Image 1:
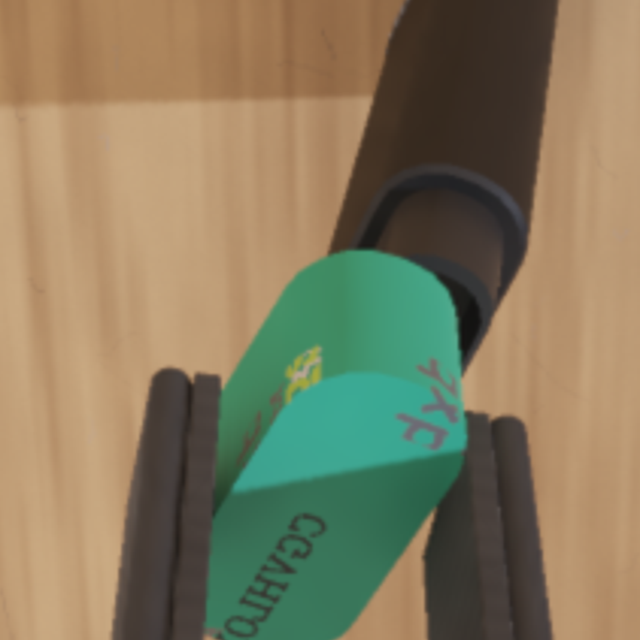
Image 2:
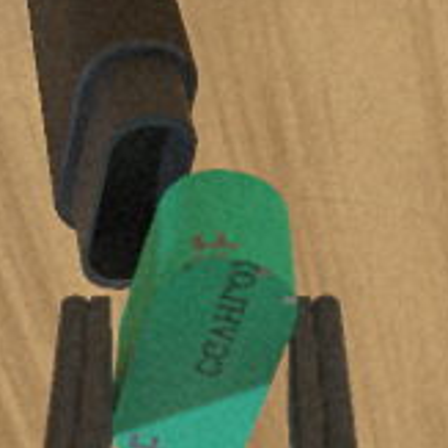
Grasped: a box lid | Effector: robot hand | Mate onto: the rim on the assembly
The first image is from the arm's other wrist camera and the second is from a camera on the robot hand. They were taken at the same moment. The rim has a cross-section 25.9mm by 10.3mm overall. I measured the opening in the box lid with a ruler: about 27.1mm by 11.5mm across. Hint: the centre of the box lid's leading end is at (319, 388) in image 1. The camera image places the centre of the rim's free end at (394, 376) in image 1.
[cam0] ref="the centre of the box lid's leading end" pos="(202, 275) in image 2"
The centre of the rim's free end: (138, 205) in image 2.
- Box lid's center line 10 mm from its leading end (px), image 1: (319, 483)
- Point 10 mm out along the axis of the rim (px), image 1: (377, 454)
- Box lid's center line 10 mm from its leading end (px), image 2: (202, 345)
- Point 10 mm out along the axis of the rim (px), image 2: (151, 271)
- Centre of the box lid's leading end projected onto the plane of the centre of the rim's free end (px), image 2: (188, 221)
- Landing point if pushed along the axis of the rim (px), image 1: (336, 325)

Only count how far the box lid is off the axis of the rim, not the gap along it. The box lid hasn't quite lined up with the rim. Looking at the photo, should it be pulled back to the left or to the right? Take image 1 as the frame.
It should be pulled back to the right.

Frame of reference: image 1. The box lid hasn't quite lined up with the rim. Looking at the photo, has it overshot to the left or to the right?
It has overshot to the left.

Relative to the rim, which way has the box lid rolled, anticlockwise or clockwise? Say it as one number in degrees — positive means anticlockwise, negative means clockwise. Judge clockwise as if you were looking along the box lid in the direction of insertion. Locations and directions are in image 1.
-4

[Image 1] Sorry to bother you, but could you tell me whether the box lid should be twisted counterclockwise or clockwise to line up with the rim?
Counterclockwise

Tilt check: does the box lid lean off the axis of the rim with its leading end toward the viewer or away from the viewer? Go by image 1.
Toward

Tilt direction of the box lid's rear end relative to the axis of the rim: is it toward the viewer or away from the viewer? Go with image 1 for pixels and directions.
Away

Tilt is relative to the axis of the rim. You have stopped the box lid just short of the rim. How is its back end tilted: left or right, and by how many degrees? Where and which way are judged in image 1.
Right, 11°

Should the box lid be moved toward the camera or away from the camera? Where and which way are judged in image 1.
away from the camera

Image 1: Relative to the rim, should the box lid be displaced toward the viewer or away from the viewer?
Away from the viewer

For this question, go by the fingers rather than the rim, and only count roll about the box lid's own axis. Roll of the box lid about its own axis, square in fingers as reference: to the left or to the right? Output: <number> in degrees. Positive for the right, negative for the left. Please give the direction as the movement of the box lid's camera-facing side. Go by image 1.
+16

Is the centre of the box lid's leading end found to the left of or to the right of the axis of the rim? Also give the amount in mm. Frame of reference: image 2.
Right, 5.2 mm

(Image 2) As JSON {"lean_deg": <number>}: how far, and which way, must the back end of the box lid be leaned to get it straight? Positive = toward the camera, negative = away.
{"lean_deg": -5}

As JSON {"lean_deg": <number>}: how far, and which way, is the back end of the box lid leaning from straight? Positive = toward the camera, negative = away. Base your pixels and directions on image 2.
{"lean_deg": 5}
